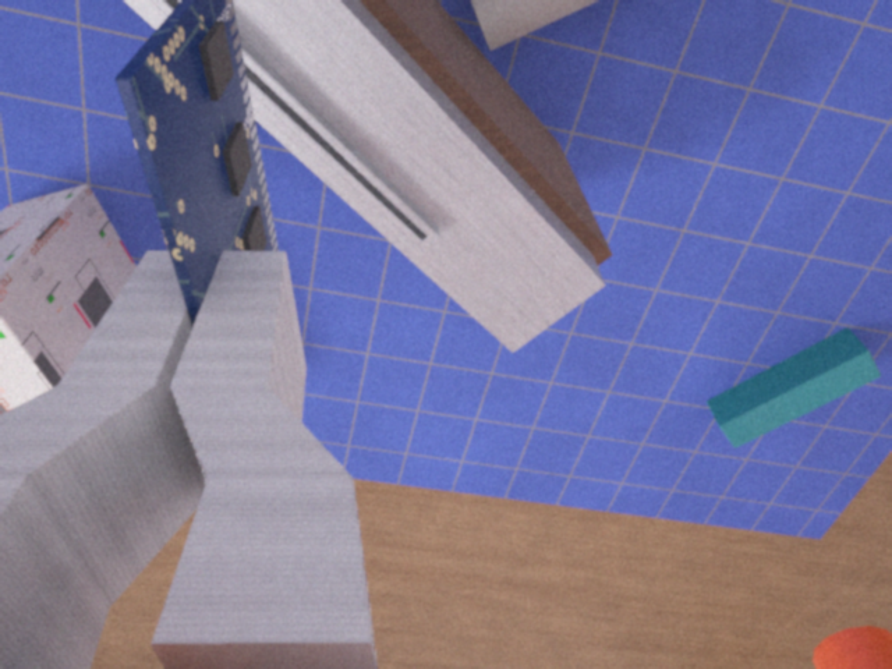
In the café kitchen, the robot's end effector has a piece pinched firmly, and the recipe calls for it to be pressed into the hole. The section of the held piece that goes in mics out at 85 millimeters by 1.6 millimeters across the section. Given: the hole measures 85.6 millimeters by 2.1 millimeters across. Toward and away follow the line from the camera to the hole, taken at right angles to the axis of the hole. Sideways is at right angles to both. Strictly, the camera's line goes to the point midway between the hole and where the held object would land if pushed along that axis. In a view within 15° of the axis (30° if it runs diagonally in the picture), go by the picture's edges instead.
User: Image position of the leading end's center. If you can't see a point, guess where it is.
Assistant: (269, 224)
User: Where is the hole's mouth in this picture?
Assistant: (309, 131)
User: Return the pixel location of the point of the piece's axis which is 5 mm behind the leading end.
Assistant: (264, 240)
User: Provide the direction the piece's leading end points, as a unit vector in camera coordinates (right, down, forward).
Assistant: [-0.01, -0.67, 0.74]
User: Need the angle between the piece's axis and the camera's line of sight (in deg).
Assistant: 35 deg
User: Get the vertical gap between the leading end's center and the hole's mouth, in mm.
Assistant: 63 mm
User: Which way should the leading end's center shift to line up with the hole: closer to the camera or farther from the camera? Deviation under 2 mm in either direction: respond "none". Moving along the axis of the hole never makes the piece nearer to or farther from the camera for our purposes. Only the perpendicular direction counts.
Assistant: Farther
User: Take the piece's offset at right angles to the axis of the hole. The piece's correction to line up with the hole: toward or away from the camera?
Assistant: Away
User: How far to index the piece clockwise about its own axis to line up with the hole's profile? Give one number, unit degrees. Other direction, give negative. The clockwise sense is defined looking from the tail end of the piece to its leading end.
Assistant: -43
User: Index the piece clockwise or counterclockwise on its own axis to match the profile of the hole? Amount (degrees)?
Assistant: Counterclockwise, 43 deg
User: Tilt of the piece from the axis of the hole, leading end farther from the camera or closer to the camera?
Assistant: Closer
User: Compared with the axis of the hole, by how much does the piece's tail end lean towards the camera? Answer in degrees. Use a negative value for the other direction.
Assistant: -7
